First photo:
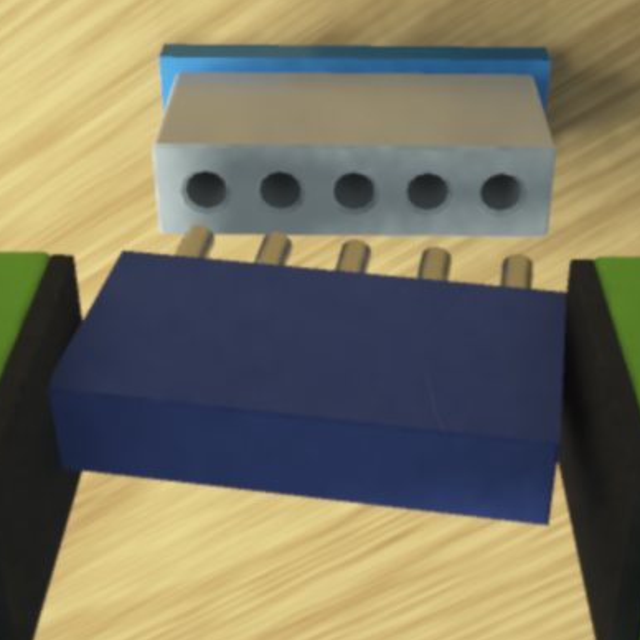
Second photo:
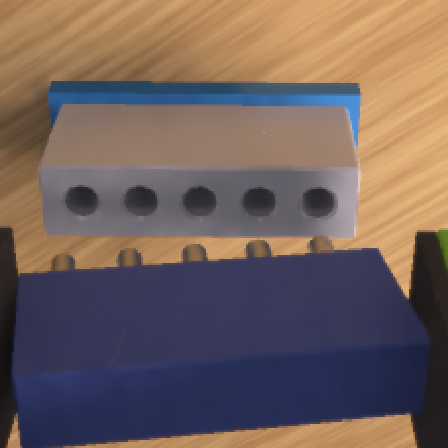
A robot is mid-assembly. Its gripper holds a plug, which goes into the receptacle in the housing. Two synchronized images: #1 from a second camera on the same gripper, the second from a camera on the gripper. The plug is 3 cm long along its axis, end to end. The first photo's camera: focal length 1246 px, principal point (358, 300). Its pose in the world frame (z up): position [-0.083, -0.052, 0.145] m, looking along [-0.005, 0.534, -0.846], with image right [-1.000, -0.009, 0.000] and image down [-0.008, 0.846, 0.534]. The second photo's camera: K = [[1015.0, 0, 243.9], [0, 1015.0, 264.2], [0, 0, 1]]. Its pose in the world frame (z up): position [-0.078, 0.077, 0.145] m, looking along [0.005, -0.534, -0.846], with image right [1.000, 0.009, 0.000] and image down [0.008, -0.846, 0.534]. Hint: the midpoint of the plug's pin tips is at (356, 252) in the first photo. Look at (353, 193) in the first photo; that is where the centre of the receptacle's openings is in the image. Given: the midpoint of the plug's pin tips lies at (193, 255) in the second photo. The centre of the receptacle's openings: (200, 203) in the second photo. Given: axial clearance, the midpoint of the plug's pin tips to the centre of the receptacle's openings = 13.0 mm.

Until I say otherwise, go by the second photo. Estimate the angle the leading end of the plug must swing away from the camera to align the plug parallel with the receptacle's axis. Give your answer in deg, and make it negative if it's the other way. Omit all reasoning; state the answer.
-5
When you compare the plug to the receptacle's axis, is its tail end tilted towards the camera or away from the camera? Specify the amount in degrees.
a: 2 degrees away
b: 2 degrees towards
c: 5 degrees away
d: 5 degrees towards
d
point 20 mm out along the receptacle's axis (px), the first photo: (353, 290)
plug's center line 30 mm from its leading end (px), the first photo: (296, 457)
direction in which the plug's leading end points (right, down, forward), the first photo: [0.16, -0.58, 0.80]
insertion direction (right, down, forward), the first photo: [0.00, -0.53, 0.85]
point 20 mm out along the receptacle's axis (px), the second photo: (193, 285)
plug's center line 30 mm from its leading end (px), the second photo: (228, 396)
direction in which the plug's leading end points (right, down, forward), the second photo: [-0.16, -0.47, 0.87]
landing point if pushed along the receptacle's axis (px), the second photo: (198, 204)
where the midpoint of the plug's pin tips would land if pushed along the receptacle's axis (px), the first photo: (356, 192)
